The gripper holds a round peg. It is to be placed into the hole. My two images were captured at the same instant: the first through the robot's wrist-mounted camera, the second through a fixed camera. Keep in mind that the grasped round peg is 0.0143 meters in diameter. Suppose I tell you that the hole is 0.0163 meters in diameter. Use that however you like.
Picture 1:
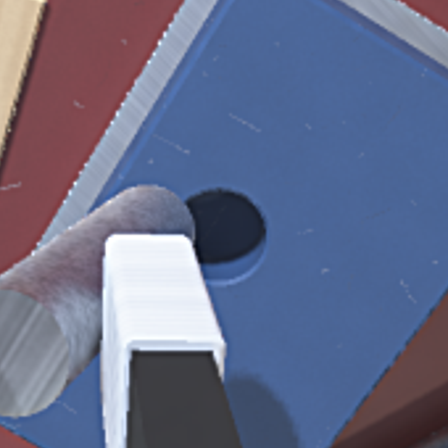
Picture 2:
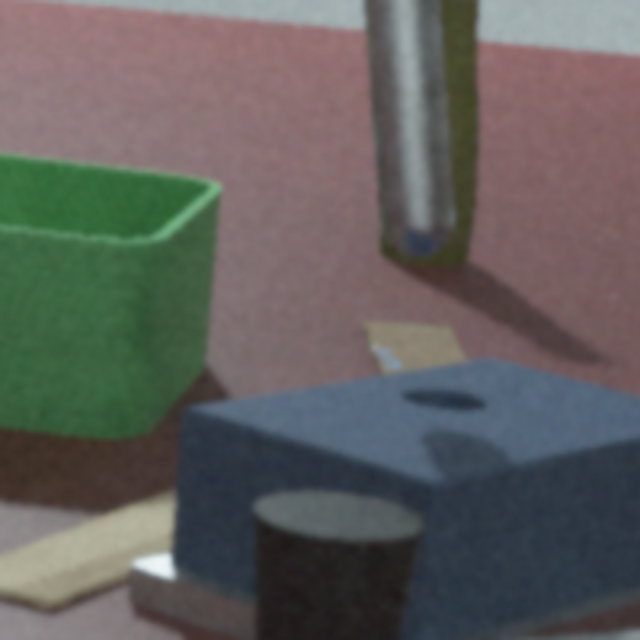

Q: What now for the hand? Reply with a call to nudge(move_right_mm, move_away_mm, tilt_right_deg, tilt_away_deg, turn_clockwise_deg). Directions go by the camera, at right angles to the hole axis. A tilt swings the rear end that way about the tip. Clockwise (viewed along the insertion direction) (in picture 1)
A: nudge(9.9, 8.4, 11, 2, 0)
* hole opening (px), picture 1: (218, 237)
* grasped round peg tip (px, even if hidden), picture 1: (158, 223)
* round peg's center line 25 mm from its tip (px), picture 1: (111, 263)
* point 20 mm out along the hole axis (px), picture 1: (216, 273)
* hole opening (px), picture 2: (445, 399)
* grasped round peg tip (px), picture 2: (419, 256)
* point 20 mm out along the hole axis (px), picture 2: (457, 296)
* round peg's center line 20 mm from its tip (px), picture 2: (411, 150)
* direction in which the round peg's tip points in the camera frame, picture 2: [0.08, 0.96, 0.26]
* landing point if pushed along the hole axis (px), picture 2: (405, 383)
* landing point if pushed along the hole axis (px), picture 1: (167, 183)
